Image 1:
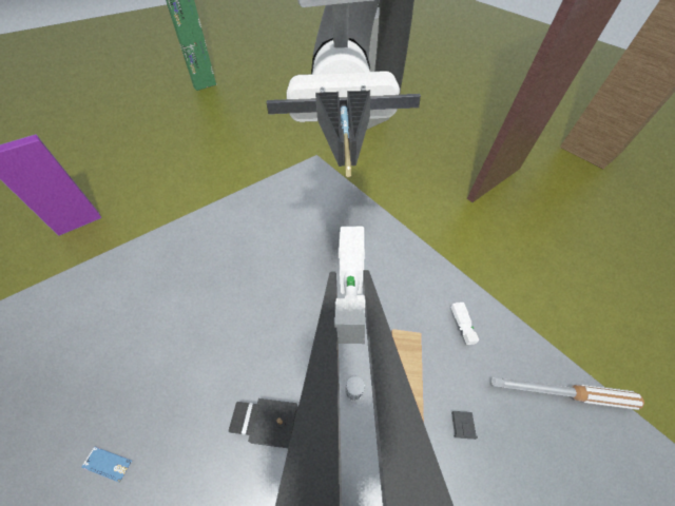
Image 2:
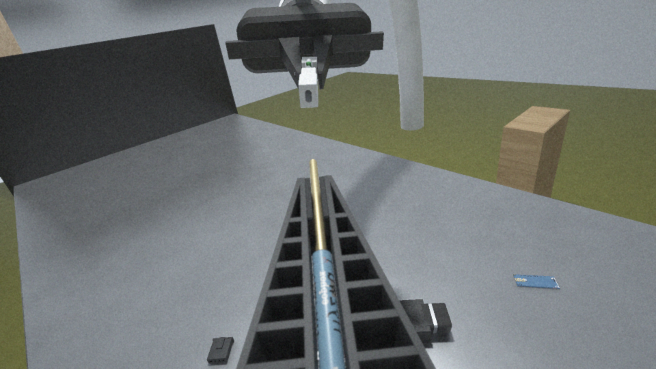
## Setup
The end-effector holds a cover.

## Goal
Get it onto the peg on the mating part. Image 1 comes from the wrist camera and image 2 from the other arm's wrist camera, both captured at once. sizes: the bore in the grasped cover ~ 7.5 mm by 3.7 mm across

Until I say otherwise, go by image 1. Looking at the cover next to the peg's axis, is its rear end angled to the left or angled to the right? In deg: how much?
Left, 4 deg

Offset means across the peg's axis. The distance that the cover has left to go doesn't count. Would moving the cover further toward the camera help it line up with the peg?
No

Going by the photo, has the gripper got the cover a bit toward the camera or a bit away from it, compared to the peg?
A bit toward the camera, 3.7 mm.

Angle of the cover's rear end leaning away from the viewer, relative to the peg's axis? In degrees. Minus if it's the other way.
-2

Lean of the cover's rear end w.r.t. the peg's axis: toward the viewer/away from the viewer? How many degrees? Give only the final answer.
Toward, 2 deg
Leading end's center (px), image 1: (352, 238)
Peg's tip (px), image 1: (348, 172)
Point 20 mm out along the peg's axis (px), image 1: (350, 191)
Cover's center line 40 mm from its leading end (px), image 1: (350, 310)
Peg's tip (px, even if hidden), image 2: (313, 165)
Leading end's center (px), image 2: (308, 96)
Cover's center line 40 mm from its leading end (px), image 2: (309, 70)
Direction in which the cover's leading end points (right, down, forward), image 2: [0.02, 0.63, -0.78]
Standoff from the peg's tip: 63.9 mm
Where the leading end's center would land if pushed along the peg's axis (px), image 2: (314, 157)
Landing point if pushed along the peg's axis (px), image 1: (347, 167)
